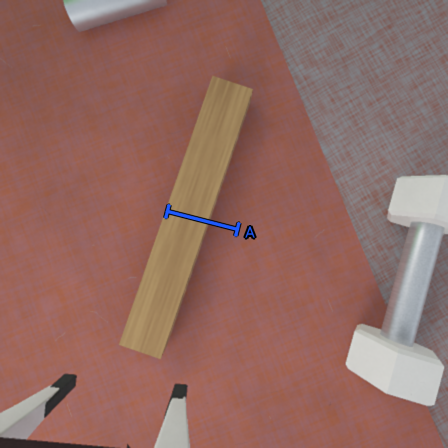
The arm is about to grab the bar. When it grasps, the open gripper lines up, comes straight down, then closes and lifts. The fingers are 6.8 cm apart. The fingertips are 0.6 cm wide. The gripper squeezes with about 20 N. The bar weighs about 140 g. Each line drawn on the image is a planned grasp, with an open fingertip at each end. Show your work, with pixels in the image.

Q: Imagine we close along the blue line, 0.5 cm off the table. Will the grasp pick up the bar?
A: Open fingertips: [167, 211] and [237, 229]
Way in: clear.
The fingers overlap it by 2.0 cm from their tips.
Width at the pads: 3.7 cm
Once gripped, the pads press on it head-on.
Weight: about 140 g
Center of mass: [188, 215], 0.1 cm horizontally from the middle of where it's gripped
The pads can hold that.
Answer: Yes.
